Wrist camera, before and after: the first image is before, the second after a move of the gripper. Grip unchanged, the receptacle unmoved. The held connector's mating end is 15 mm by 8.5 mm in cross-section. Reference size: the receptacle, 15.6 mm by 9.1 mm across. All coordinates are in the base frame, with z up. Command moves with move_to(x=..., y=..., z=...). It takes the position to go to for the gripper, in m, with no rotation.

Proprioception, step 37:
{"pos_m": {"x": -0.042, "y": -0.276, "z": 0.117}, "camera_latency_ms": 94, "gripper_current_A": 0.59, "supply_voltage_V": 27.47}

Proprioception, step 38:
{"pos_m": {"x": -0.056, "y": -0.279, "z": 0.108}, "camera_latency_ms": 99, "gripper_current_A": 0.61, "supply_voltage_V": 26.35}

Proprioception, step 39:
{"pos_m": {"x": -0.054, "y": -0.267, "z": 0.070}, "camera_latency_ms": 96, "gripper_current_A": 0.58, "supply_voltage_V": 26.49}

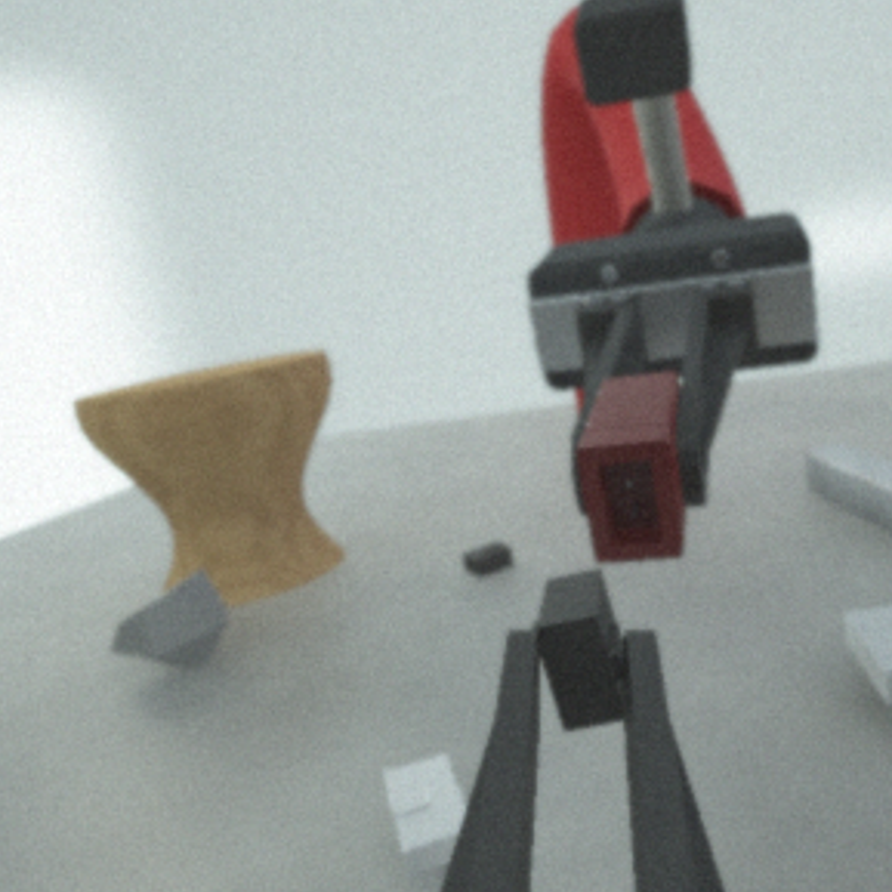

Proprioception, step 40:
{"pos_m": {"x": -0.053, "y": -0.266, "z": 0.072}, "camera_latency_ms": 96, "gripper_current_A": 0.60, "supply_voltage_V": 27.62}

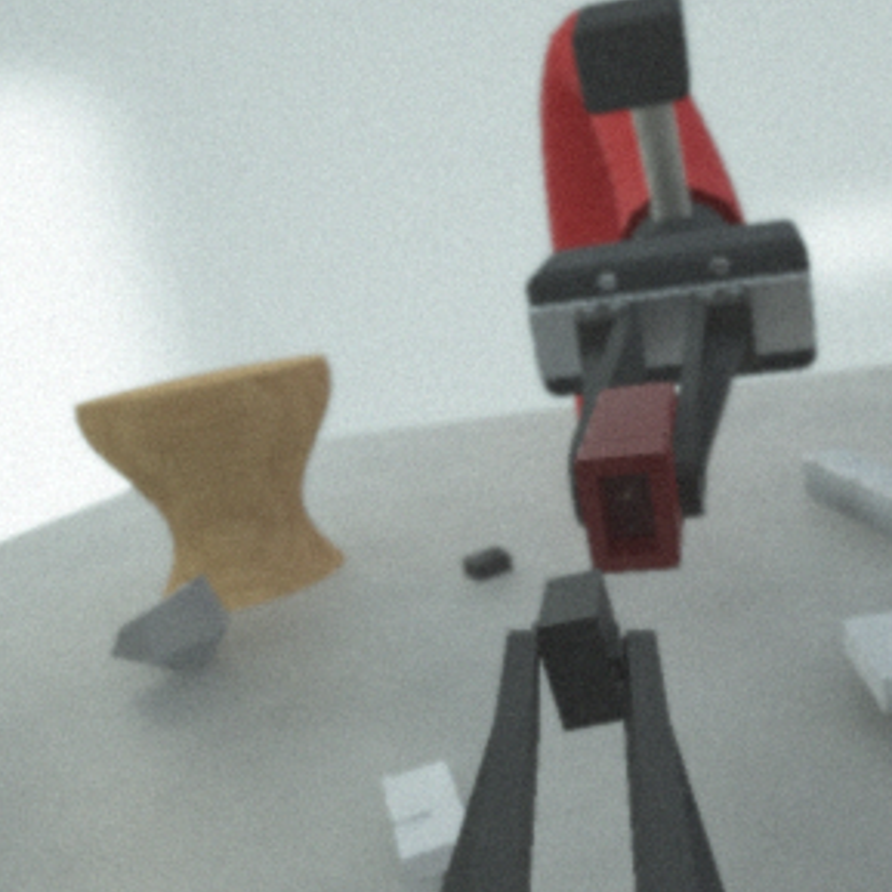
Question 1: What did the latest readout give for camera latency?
96 ms

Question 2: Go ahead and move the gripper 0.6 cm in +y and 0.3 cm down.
move_to(x=-0.053, y=-0.260, z=0.069)
